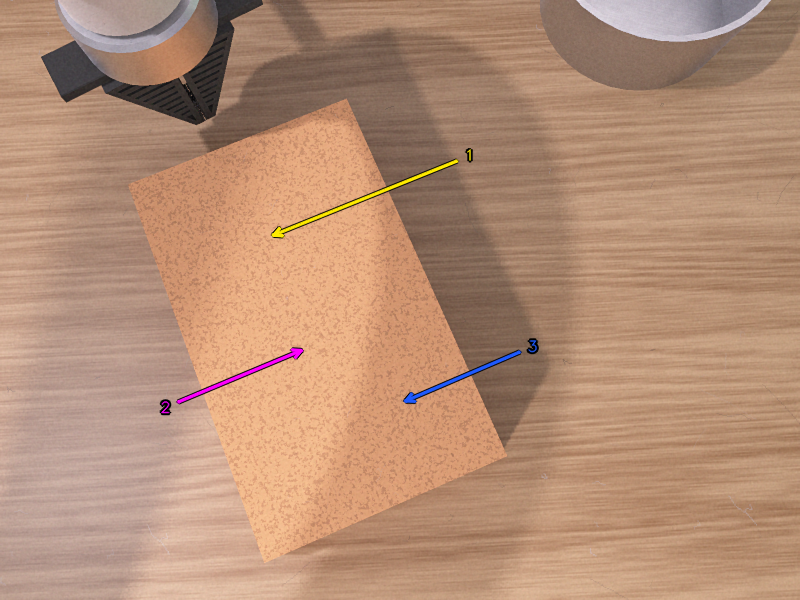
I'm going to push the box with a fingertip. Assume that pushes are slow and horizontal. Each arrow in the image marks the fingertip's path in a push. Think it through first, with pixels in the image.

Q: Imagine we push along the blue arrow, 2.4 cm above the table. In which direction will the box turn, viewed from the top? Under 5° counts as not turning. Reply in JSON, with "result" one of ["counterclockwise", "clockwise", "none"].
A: Center of mass: (313, 320)
Path: (519, 352) to (405, 400)
Looking along the push, its line passes 5.9 cm left of the center of mass.
Pushing on the left turns it clockwise.
Answer: {"result": "clockwise"}
